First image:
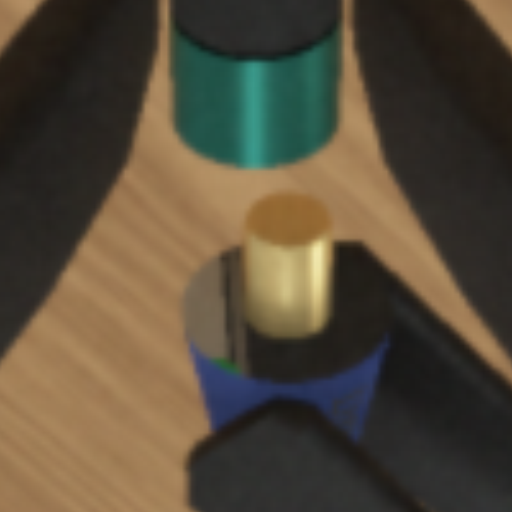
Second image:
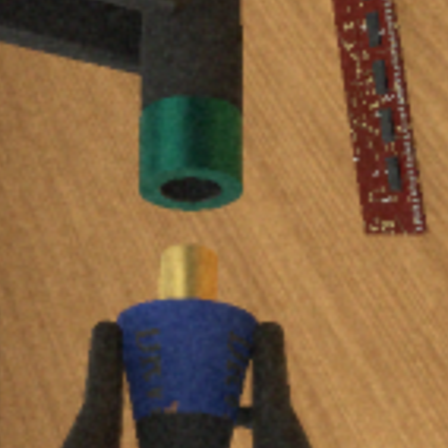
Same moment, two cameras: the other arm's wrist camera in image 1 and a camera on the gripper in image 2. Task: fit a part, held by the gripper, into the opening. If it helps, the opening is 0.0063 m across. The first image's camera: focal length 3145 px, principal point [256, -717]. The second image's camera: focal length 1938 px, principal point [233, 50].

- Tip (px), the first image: [288, 219]
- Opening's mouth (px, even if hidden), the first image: [256, 113]
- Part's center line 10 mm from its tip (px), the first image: [286, 339]
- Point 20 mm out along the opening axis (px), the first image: [256, 351]
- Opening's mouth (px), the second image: [190, 190]
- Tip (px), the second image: [189, 254]
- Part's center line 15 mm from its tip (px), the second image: [185, 396]
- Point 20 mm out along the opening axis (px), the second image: [189, 372]
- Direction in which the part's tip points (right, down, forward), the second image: [0.02, -0.88, 0.47]
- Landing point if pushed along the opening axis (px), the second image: [189, 181]
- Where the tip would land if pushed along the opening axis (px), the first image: [288, 119]
